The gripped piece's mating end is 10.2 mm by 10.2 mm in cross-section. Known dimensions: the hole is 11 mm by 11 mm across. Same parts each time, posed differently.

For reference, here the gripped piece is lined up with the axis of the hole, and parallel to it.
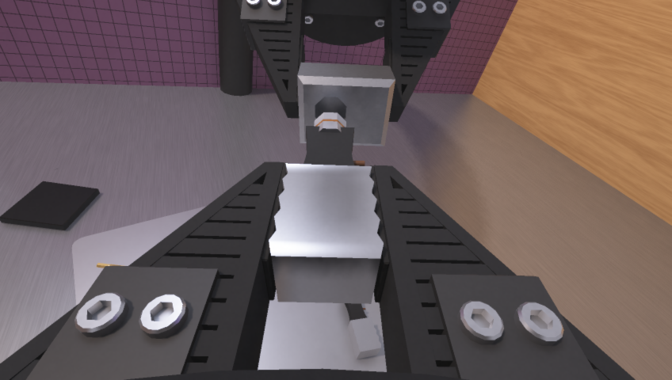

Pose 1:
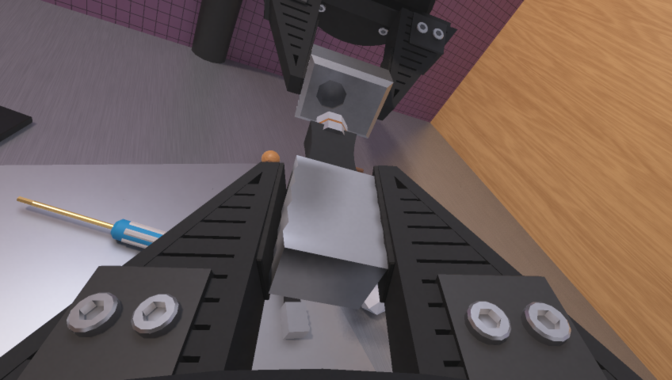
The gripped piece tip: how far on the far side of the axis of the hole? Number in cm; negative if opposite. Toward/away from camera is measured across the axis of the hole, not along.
0.0
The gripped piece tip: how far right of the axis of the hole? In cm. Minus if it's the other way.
0.0
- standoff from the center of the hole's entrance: 2.5 cm

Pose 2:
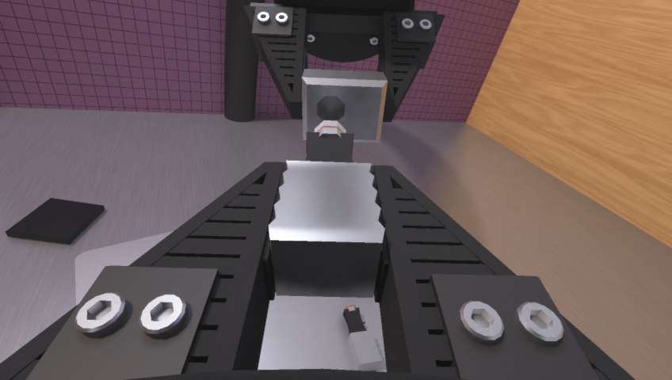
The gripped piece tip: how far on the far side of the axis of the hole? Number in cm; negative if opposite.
0.0
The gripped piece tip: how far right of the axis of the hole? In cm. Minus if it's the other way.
0.0
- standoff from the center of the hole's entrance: 2.4 cm

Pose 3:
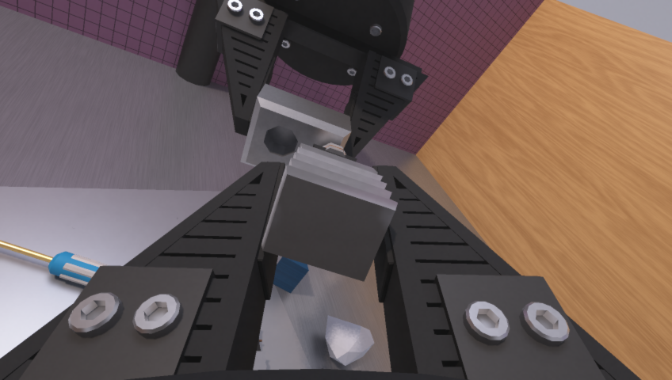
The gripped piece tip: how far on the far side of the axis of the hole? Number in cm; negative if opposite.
0.1
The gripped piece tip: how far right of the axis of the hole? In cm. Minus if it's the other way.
1.8
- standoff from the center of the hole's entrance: 0.3 cm

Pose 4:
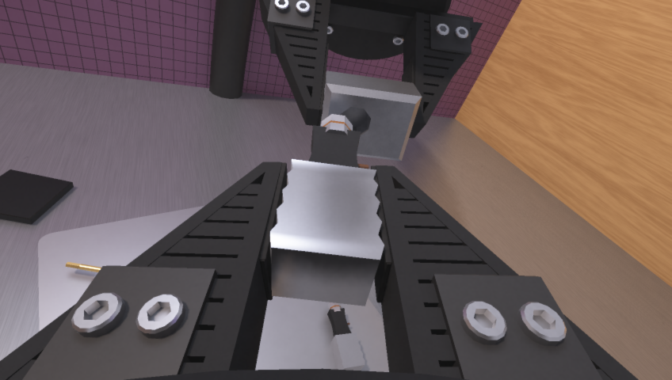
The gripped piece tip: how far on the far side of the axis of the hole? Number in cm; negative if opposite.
-0.2
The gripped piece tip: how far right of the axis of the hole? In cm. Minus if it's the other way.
-0.6
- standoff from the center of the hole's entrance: 0.8 cm

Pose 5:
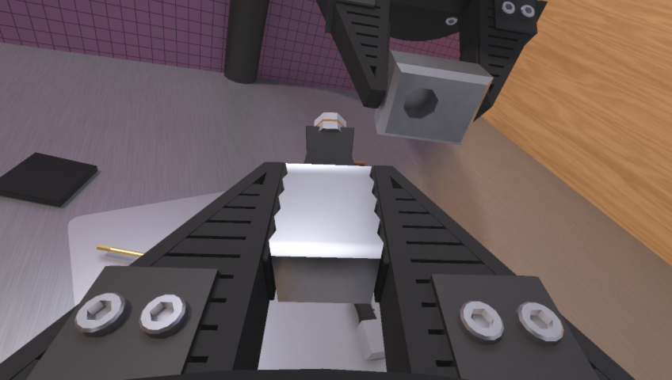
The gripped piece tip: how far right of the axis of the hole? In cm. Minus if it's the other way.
-3.1
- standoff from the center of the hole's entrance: 0.9 cm
